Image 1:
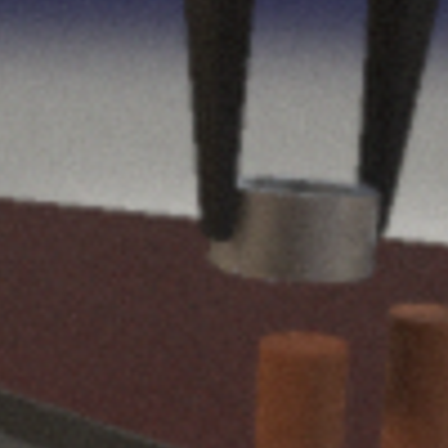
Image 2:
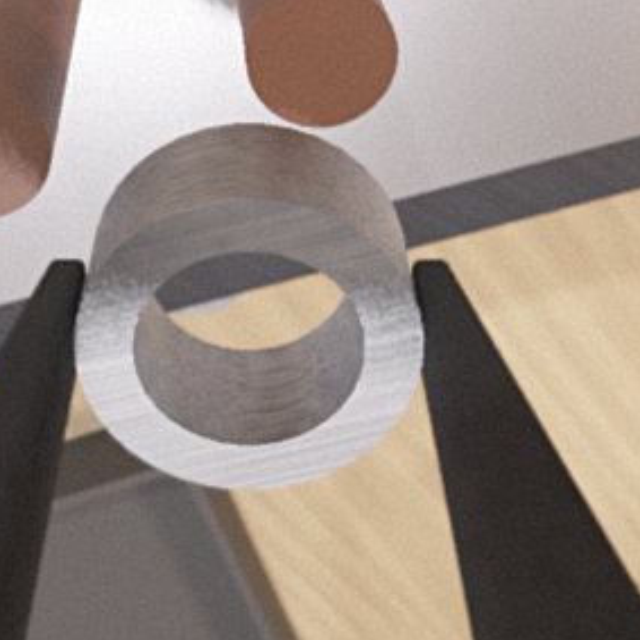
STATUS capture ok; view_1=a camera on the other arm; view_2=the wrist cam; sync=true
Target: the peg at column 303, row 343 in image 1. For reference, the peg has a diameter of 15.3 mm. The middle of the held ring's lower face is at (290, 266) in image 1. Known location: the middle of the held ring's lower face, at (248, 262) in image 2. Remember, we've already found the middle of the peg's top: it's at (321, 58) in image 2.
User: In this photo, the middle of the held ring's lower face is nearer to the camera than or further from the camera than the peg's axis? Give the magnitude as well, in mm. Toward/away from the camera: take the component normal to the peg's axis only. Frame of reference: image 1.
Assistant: 18.9 mm further
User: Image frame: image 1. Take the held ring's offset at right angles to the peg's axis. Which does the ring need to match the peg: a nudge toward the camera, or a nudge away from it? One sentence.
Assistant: It needs a nudge toward the camera.
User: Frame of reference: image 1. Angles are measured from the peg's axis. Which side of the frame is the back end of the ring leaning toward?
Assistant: Right
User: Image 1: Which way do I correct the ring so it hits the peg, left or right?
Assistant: right
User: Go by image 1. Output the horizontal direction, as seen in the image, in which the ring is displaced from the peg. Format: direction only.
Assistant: left
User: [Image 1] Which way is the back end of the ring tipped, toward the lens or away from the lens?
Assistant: Away from the lens
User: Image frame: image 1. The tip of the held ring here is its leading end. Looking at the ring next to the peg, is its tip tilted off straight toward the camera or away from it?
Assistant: Its tip is tilted off toward the camera.
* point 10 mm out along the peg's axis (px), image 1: (306, 287)
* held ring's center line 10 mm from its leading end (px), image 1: (295, 213)
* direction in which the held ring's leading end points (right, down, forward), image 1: [-0.07, 0.98, 0.18]
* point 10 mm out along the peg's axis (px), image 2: (333, 98)
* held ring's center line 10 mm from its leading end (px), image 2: (248, 319)
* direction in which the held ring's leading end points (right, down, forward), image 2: [0.00, -0.44, 0.90]
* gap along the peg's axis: 9.6 mm
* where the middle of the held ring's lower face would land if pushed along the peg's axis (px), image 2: (244, 214)
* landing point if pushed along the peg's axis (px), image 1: (288, 317)
